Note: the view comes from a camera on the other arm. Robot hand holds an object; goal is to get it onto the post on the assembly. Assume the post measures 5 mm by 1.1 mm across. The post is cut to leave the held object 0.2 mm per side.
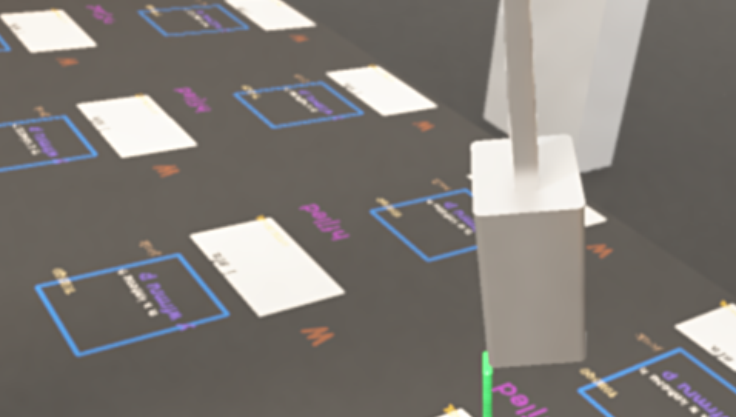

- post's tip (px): (487,361)
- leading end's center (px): (533,324)
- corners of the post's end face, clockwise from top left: (483,350), (491,350), (492,372), (483,372)
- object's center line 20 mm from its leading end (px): (525,189)
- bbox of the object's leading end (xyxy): [484, 282, 586, 369]
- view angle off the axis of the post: 55°
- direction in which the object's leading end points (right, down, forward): [0.07, 0.77, 0.64]
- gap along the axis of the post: 4 mm
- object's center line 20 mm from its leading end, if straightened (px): (537,177)
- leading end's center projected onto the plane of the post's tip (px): (532,349)
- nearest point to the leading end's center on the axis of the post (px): (487,335)
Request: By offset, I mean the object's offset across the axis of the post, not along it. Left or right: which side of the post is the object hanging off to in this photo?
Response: right
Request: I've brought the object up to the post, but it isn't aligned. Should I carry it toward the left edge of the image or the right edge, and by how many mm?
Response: The left edge, 6 mm
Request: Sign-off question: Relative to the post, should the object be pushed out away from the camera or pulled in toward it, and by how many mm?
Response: In toward the camera, 3 mm
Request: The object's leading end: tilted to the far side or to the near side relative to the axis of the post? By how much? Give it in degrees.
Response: 8° to the far side
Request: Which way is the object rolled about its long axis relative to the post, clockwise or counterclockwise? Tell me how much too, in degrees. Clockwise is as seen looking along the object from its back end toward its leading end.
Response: 1° counterclockwise
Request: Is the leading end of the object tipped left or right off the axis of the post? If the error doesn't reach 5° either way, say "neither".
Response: neither
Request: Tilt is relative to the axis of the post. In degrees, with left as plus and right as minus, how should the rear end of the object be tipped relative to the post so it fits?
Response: -4°
